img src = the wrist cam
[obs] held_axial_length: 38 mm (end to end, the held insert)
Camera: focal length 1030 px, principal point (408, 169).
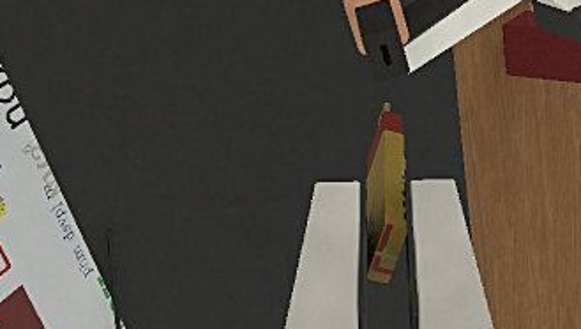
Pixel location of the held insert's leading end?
(383, 112)
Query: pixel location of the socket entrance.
(386, 55)
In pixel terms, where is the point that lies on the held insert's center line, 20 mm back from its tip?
(385, 178)
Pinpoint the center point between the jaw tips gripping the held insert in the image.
(385, 213)
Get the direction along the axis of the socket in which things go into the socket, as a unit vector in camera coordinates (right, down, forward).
[-0.15, -0.60, 0.79]
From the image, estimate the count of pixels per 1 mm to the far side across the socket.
5.3
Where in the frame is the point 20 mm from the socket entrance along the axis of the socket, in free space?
(404, 125)
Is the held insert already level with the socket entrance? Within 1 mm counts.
no
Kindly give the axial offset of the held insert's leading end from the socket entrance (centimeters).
1.51
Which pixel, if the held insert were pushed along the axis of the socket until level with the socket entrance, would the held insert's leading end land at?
(371, 60)
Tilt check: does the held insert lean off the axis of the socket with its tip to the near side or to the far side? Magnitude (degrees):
9° to the far side
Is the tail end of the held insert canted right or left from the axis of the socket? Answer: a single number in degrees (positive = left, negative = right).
+5
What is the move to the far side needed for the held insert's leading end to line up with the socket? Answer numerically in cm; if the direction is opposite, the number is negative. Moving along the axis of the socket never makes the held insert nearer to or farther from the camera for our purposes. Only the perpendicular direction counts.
-0.03
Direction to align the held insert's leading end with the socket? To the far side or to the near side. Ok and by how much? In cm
0.03 cm to the near side
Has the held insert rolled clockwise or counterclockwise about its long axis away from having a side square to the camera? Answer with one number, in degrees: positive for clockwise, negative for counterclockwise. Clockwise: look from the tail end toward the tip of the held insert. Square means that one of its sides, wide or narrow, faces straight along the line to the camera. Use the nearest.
+18
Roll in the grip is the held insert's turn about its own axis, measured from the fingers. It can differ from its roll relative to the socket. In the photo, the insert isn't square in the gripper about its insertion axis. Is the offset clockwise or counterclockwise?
Clockwise
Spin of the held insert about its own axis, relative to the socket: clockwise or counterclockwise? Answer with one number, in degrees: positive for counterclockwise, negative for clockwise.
-32
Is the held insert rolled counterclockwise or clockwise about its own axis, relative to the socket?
clockwise
